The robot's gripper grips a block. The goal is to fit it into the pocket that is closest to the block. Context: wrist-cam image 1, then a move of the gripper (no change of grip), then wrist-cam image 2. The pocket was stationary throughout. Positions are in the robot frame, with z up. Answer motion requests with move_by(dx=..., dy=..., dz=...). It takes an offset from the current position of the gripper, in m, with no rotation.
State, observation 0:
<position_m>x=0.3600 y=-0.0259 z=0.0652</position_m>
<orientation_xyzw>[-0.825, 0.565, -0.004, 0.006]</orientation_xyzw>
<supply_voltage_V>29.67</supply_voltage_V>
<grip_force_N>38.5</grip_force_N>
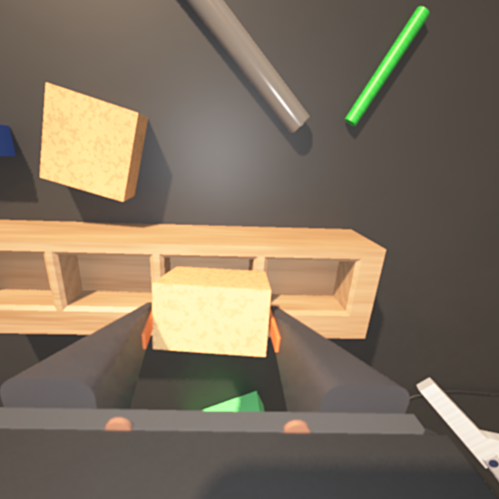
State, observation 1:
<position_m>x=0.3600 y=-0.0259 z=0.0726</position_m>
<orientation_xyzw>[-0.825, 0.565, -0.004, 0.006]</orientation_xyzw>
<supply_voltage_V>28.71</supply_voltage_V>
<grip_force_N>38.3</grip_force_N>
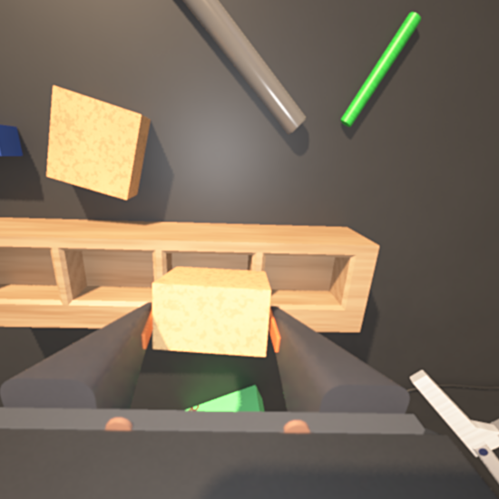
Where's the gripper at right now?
x=0.3600 y=-0.0259 z=0.0726
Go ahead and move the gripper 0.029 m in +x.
move_by(dx=0.0290, dy=0.0000, dz=0.0000)
